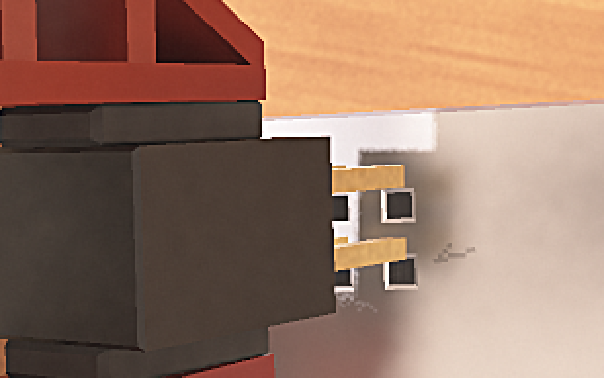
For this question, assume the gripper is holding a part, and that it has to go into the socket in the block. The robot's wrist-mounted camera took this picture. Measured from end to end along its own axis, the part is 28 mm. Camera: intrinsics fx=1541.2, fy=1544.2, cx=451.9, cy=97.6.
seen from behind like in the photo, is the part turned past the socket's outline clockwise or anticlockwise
clockwise

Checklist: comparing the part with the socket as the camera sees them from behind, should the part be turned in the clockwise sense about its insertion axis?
No

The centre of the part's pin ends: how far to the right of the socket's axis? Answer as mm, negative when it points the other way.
2.5

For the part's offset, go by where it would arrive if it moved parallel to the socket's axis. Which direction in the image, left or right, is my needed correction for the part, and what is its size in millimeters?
Left, 2.5 mm

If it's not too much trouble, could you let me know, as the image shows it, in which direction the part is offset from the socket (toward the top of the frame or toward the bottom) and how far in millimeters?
Toward the top of the frame, 2.4 mm

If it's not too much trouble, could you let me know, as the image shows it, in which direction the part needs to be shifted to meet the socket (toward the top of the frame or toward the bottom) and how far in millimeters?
Toward the bottom of the frame, 2.4 mm

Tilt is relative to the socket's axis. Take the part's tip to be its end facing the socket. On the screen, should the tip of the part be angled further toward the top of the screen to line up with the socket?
No

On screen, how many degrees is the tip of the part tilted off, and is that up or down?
4°, up

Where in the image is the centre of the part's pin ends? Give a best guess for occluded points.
x=338, y=211

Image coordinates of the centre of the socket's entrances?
x=335, y=241

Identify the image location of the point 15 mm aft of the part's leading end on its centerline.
x=192, y=227

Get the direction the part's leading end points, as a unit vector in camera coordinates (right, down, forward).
[0.57, -0.01, 0.83]

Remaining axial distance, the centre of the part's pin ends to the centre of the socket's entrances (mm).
Can't tell exactly from nearly end-on: about 7 to 20 mm. A look from the side would help.

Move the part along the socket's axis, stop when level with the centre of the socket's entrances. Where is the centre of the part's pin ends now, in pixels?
x=366, y=210

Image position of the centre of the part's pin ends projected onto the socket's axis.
x=305, y=244
